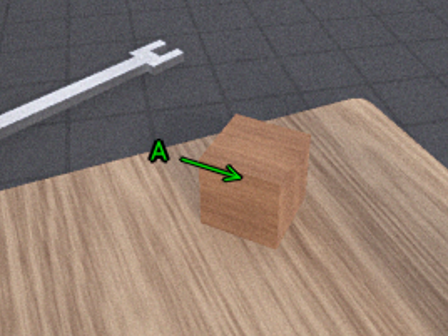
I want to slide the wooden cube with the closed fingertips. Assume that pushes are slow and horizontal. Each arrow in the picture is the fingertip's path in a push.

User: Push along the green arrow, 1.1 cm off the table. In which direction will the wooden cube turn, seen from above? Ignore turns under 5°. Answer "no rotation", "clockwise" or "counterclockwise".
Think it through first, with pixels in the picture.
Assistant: The push goes from (181, 159) to (239, 177).
In the picture, it goes mostly right.
The center of mass is at (255, 179). Projected to the push's height, it's at (254, 195).
The push's line passes above the center of mass.
Pushing right, above the center of mass, turns it clockwise.
Answer: clockwise
